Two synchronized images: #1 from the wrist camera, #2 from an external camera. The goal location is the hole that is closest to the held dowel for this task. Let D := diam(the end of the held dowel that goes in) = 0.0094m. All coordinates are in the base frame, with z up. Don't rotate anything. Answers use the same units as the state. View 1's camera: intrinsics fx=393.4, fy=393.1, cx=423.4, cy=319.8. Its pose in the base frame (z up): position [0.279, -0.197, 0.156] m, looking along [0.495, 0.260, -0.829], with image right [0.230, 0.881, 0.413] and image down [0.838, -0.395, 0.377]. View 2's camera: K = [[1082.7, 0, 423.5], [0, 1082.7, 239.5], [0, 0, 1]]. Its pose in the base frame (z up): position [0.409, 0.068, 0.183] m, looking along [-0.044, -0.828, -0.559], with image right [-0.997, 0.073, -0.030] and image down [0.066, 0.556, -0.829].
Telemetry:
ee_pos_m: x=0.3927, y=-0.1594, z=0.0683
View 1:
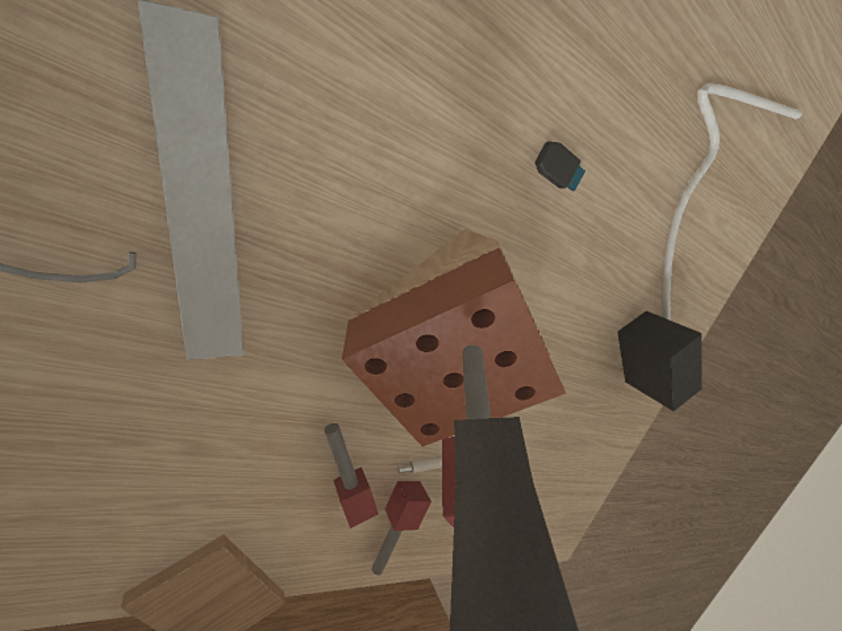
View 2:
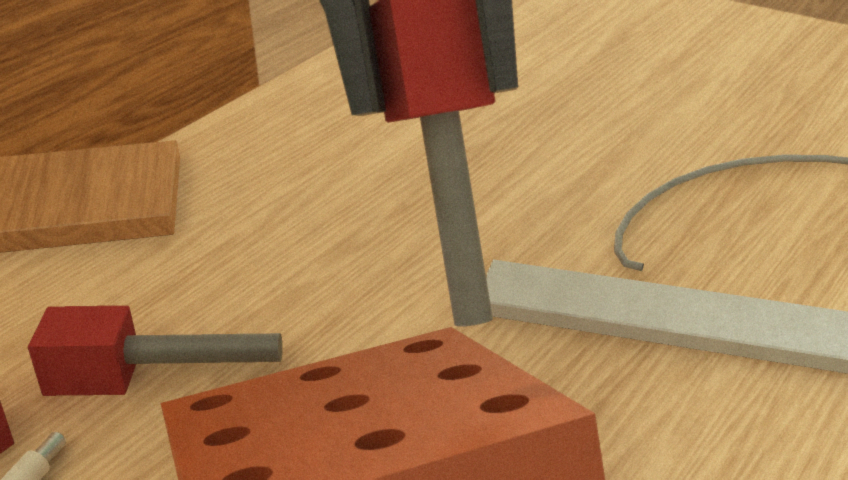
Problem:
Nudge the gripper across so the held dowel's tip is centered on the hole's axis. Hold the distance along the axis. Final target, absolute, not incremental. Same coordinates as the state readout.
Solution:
x=0.3893, y=-0.1515, z=0.0722
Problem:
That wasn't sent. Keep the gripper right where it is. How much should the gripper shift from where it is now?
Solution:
x=0.0000, y=0.0000, z=0.0000
